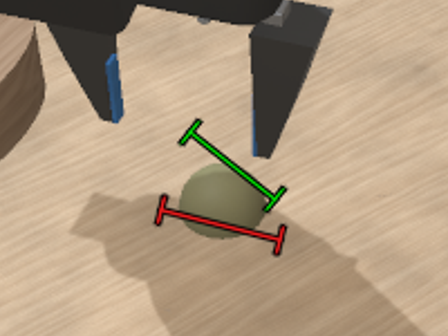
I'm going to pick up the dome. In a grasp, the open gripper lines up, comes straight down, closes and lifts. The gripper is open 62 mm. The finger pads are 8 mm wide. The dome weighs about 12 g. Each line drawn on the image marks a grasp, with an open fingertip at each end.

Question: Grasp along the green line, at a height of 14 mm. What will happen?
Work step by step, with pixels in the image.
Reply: Open fingertips: (190, 132) and (274, 199)
Way in: clear.
The fingers overlap it by 5 mm from their tips.
They meet a corner or a slope.
That's too steep for friction to hold.
Answer: It slips out as the fingers close.
